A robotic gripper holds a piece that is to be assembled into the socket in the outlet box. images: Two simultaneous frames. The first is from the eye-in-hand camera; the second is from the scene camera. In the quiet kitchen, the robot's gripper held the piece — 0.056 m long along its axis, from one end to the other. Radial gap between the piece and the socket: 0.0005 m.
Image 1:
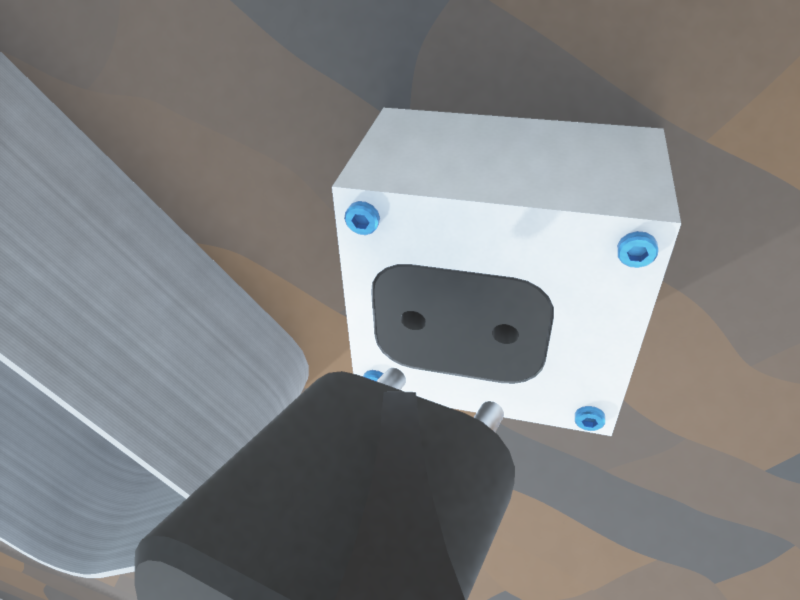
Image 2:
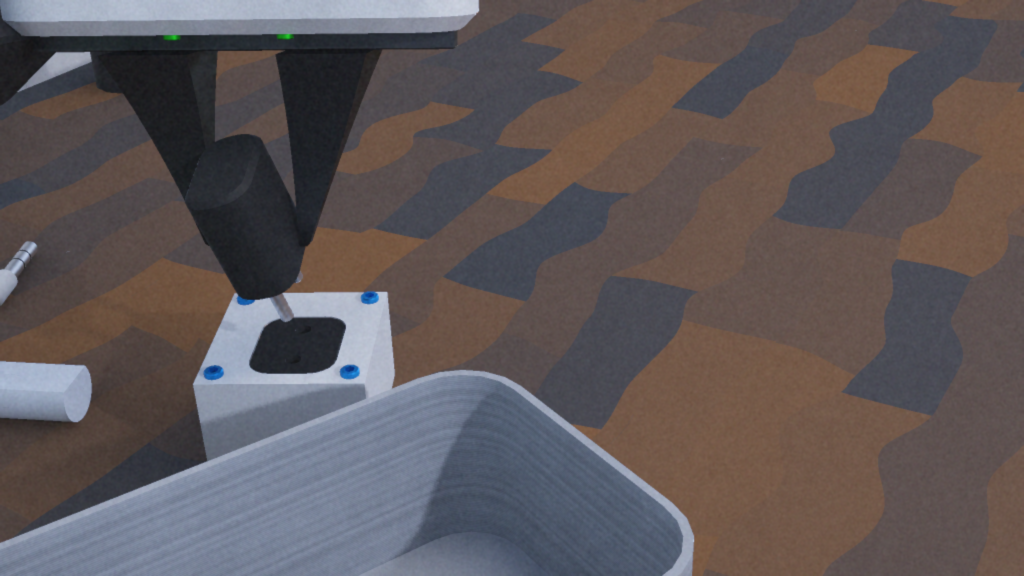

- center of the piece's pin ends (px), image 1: (443, 392)
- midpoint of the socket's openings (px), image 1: (458, 327)
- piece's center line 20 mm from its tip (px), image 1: (395, 459)
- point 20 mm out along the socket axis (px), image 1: (439, 401)
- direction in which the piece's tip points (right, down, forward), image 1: [0.43, -0.39, 0.81]
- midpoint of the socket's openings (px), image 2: (298, 344)
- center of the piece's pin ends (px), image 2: (293, 298)
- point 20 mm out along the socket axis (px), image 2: (291, 292)
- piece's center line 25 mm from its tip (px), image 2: (262, 242)
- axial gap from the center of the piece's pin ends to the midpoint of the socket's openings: 17.6 mm
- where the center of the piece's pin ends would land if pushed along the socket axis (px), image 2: (299, 343)
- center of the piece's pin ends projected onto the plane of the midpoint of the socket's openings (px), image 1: (459, 328)

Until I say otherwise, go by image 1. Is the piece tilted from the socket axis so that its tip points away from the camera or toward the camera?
away

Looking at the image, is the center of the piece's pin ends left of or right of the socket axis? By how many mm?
right, 0.3 mm

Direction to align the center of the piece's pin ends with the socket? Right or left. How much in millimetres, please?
left, 0.3 mm

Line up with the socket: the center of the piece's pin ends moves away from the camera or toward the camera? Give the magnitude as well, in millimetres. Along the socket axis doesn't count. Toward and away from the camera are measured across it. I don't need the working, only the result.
toward, 0.1 mm

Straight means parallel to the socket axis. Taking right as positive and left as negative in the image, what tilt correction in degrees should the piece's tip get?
-14°

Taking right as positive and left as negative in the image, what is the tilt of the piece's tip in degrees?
14°
